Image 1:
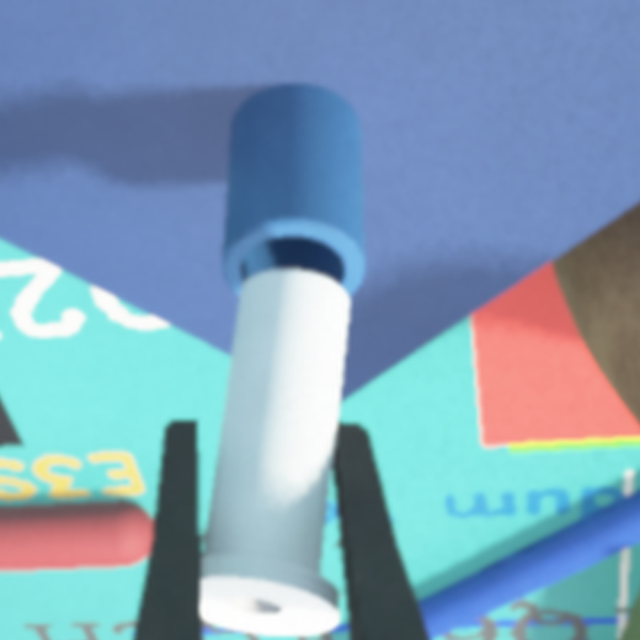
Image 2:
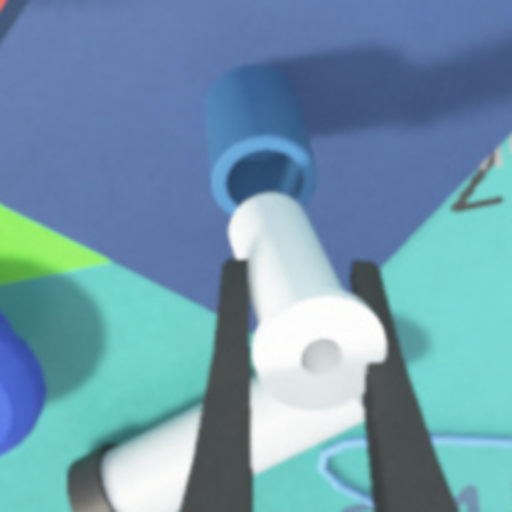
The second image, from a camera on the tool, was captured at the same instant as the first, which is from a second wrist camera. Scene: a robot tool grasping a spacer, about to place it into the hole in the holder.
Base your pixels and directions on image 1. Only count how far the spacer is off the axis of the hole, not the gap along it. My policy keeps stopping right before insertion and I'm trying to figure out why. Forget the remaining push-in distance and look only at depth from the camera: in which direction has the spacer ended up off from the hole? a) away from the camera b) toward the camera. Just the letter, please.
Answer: b
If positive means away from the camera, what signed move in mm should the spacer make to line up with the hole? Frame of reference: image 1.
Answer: +3.2 mm
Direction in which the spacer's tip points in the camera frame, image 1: [0.17, -0.84, 0.51]
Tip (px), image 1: (294, 298)
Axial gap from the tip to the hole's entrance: 6.3 mm
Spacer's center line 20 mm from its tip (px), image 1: (270, 490)
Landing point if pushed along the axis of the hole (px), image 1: (295, 249)
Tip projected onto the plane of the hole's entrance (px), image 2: (264, 201)
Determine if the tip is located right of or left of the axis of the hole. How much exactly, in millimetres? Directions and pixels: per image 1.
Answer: 0.2 mm right
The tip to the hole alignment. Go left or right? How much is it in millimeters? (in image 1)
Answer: 0.2 mm left
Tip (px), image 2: (268, 229)
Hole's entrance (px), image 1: (292, 270)
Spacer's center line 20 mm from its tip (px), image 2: (300, 304)
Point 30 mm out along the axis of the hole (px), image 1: (288, 528)
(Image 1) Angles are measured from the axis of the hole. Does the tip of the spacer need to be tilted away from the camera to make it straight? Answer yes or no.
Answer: yes
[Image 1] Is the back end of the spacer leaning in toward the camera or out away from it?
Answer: away
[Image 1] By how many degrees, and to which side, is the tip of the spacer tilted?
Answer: 5° to the right
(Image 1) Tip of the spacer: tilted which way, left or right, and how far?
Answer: 5° to the right
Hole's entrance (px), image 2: (264, 182)
